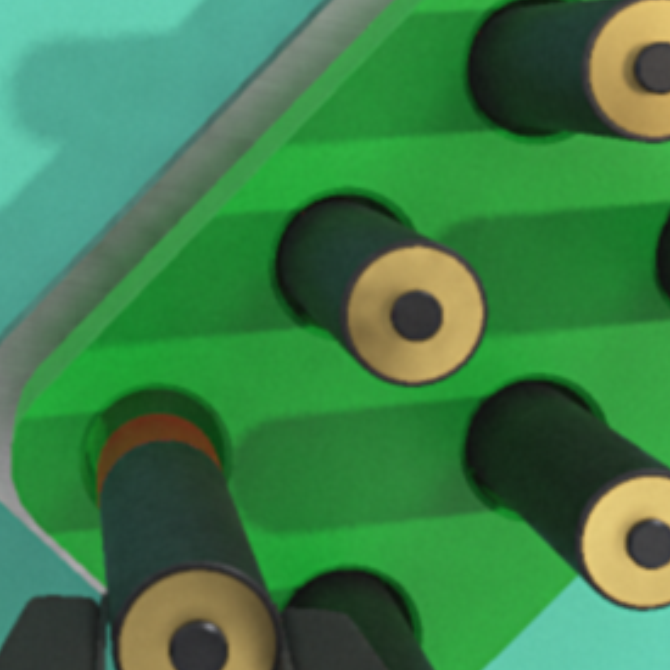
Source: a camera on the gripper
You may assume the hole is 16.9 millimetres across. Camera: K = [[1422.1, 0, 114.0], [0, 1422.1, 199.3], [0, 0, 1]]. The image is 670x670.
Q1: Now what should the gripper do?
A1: It's lined up and straight, so slide it straight in.
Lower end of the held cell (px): (157, 472)
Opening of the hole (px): (156, 458)
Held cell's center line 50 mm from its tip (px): (197, 647)
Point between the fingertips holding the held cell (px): (187, 622)
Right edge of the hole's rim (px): (224, 443)
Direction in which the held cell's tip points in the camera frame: [-0.04, -0.10, 0.99]
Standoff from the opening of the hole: 3.6 mm
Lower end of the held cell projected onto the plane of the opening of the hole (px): (155, 464)
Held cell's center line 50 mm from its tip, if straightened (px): (196, 647)
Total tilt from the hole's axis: 0.1°
